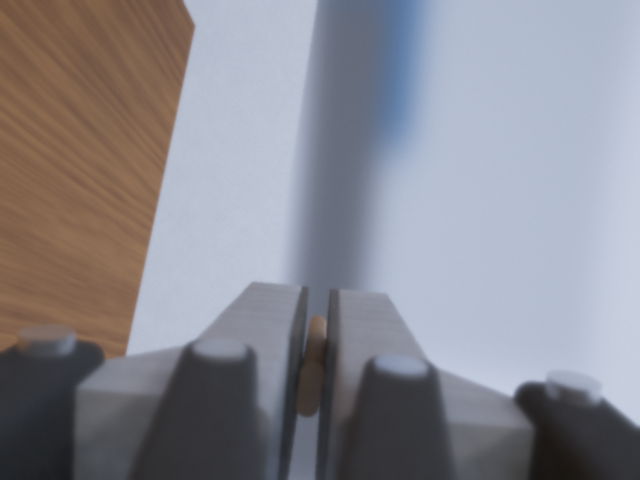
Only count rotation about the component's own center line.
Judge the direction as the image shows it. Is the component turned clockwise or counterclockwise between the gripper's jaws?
Clockwise
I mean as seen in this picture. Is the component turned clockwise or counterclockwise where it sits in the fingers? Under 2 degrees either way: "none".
Clockwise
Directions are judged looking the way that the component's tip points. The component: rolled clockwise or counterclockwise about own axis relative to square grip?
Clockwise
